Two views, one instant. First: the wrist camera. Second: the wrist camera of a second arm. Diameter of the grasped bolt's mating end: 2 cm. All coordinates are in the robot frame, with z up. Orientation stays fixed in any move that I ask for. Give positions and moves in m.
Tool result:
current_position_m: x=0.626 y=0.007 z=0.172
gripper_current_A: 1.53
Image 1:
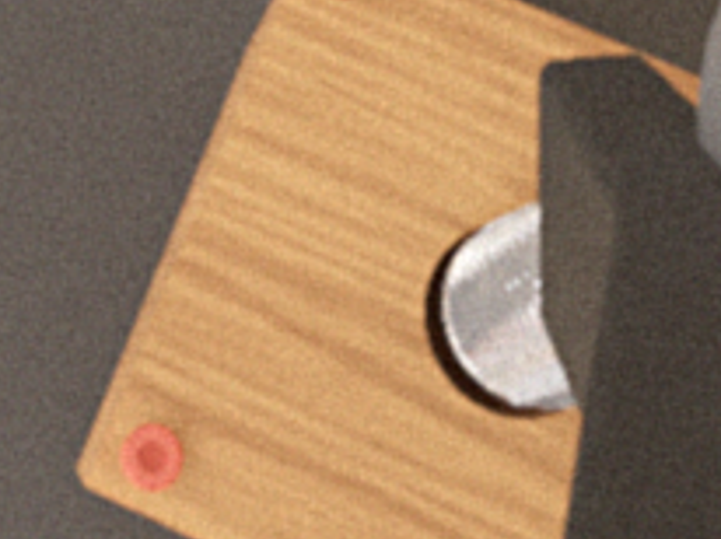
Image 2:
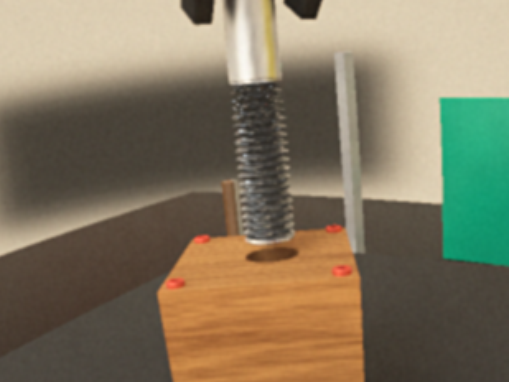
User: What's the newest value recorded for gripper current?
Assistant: 1.53 A
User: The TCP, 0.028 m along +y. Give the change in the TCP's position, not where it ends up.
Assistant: x=0.000 y=0.028 z=0.000
